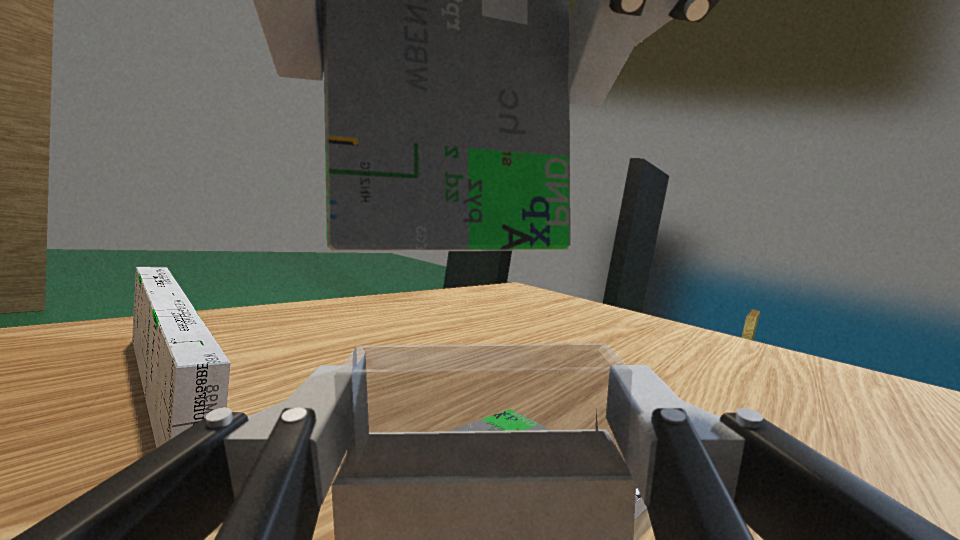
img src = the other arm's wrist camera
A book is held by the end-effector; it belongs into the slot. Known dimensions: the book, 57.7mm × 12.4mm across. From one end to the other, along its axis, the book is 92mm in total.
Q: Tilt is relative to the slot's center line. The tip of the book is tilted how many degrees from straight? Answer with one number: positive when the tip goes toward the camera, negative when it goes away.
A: +7°
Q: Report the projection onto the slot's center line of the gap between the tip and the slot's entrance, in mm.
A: 24.6
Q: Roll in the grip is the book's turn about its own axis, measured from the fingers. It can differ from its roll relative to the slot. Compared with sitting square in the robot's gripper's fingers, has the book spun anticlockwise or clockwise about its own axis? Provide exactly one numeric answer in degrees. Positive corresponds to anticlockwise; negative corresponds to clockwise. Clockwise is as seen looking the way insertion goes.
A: 11
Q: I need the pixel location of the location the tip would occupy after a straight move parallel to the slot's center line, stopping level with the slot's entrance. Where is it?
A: (455, 348)
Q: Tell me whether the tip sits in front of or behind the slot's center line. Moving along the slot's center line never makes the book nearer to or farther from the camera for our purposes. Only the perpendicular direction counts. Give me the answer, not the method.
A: behind
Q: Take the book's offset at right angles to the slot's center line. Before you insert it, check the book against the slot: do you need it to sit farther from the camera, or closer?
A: Closer
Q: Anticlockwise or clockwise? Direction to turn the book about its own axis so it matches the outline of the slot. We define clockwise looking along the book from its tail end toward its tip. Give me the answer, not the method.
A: clockwise
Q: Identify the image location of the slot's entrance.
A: (482, 356)
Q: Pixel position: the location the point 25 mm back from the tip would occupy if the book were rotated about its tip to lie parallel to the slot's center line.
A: (452, 143)
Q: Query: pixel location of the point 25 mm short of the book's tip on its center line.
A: (453, 146)
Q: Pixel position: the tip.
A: (454, 250)
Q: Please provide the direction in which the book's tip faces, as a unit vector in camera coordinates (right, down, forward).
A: [0.01, 1.00, 0.02]
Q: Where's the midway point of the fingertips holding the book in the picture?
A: (448, 74)
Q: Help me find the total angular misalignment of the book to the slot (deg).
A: 7
